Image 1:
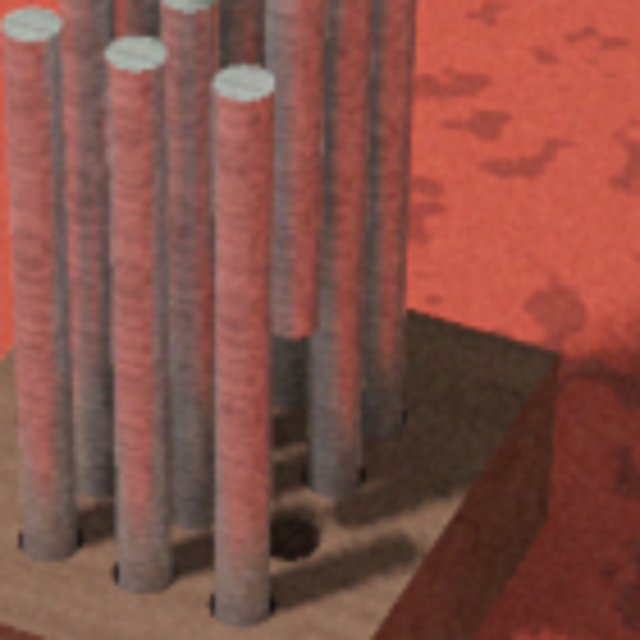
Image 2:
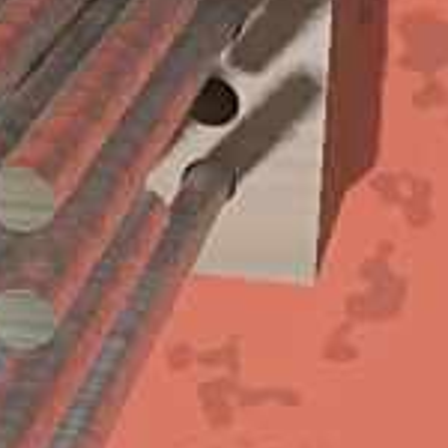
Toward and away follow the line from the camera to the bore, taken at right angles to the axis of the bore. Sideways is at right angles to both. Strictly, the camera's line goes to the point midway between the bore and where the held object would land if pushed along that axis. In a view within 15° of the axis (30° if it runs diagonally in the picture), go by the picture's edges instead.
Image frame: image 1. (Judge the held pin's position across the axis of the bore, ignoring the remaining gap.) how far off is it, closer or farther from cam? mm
farther, 0.7 mm
